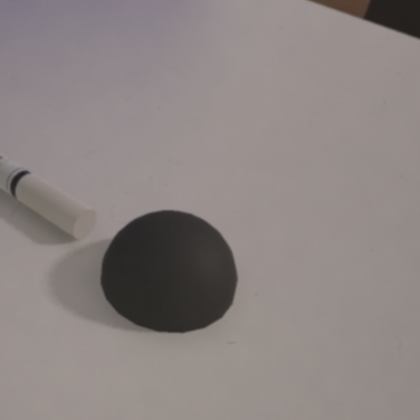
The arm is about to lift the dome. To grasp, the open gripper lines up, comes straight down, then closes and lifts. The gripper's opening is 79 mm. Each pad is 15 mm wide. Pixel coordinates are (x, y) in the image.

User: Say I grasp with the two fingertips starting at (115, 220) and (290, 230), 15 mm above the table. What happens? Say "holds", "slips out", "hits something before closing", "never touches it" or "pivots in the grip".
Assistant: slips out
